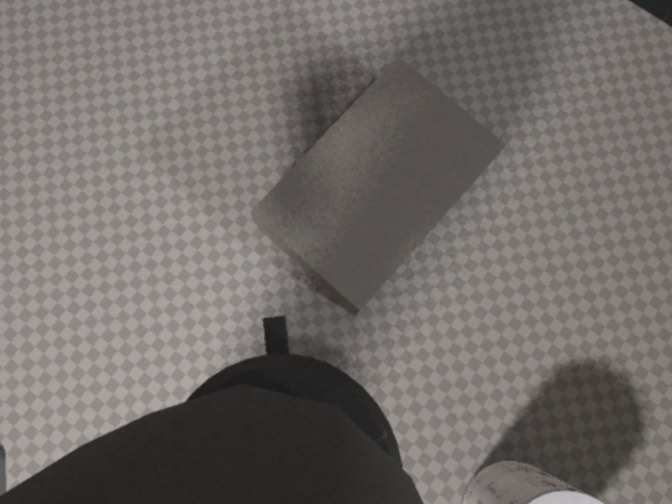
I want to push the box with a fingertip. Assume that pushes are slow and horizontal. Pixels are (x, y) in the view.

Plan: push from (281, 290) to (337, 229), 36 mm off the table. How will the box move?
It slides along with almost no turn.
